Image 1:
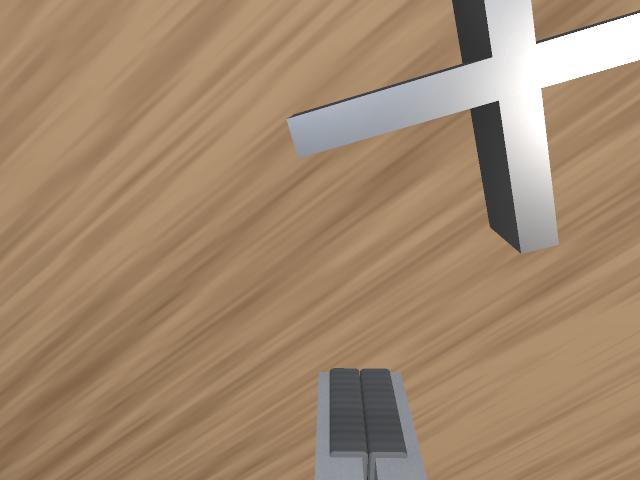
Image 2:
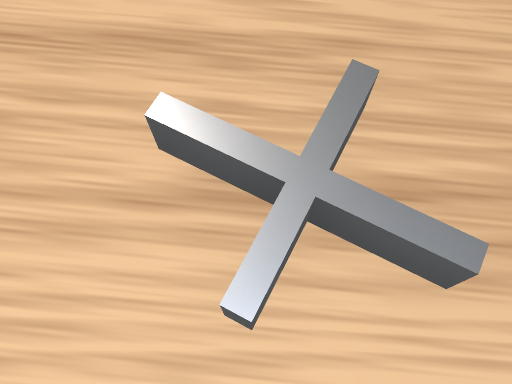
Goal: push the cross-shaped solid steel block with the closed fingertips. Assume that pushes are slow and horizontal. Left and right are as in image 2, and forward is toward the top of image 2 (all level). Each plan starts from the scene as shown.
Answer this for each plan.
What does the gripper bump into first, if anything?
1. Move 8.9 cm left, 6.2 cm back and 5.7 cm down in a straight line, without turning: The cross-shaped solid steel block
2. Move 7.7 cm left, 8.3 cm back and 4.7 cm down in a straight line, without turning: The cross-shaped solid steel block
